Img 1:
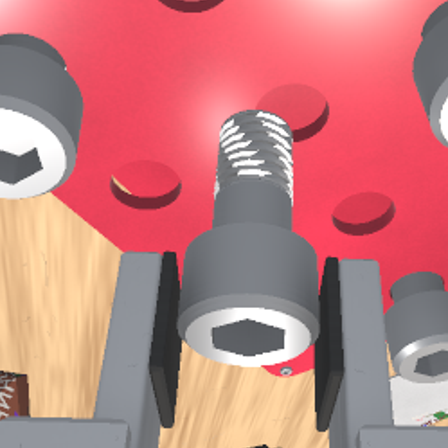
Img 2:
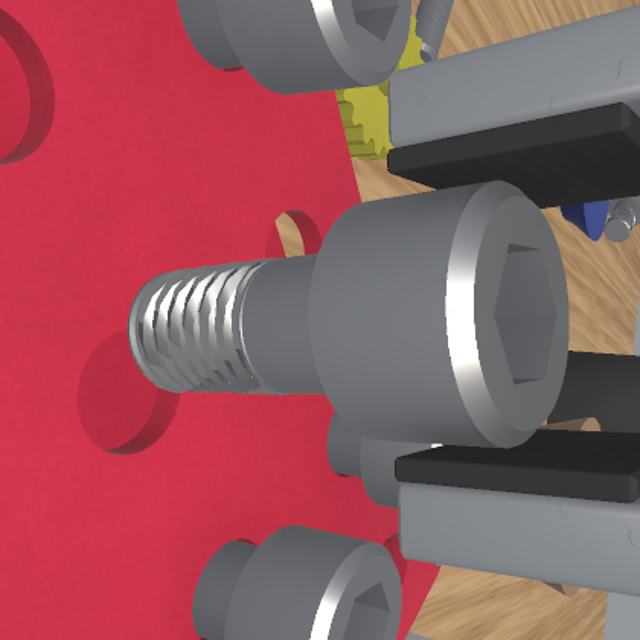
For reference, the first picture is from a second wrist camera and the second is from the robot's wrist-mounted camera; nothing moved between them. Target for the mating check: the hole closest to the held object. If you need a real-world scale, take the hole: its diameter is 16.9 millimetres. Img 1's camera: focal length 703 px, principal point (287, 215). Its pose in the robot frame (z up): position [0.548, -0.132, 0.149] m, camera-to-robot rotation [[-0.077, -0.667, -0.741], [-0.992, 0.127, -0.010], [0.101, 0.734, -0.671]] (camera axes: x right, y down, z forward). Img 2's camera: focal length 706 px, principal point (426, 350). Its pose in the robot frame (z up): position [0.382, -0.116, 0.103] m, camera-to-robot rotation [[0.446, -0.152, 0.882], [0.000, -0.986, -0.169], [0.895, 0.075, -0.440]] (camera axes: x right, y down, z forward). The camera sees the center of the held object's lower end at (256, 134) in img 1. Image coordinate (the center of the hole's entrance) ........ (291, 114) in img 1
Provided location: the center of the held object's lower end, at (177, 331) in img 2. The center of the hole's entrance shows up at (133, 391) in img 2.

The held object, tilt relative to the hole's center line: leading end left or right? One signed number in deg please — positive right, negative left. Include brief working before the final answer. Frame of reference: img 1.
Leading end at (256, 134)
30 mm back along its center line: (251, 249)
If it were straight, that would be at (267, 240)
The difference has a component of 17.3 px left
At about 5.34 px/mm, that's 17.3 / 5.34 = 3.2 mm
Its back end leans asin(3.2 / 30) = 6° that way, so its leading end points right
Final answer: 6
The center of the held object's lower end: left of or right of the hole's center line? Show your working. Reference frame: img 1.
Leading end at (256, 134), hole at (291, 114)
Gap along the axis ≈ 7.0 mm
Pushed straight in, it lands at (253, 113)
Its miss has a component of 37.6 px left
Scale that way ≈ 4.5 px/mm
Offset = 37.6 / 4.5 = 8.4 mm
Final answer: left
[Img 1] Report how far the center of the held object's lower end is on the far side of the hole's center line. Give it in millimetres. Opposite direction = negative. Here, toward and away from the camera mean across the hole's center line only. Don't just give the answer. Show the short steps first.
Img 1: leading end at (256, 134), hole at (291, 114)
Img 2: leading end at (177, 331), hole at (133, 391)
Let g be the gap along the axis, d the offset away from img 1's camera, and s the offset to the right in img 1
s ≈ -8.3 mm
In img 1 it looks 2.9 mm out along the axis: 0.64 g + 0.77 d + 0.03 s = 2.9
In img 2 it looks 3.9 mm out along the axis: 0.67 g - 0.7 d + 0.24 s = 3.9
Solving: g = 7.0 mm, d = -1.7 mm
Final answer: -1.7
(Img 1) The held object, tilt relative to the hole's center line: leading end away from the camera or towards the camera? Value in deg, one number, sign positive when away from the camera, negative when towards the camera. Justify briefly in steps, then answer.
If it were straight, the held object would be seen about 41° from end-on
It's seen about 46° from end-on
Its back end leans 46 - 41 = 5° away from the camera, so its leading end points towards the camera
Final answer: -5
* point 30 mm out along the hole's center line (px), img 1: (308, 212)
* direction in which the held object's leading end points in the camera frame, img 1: [0.00, -0.80, 0.61]
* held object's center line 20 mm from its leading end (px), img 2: (294, 325)
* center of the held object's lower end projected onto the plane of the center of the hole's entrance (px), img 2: (138, 328)
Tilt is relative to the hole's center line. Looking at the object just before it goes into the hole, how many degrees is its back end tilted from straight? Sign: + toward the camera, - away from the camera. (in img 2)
+6°
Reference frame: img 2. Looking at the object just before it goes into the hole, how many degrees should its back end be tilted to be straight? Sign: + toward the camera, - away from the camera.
-6°
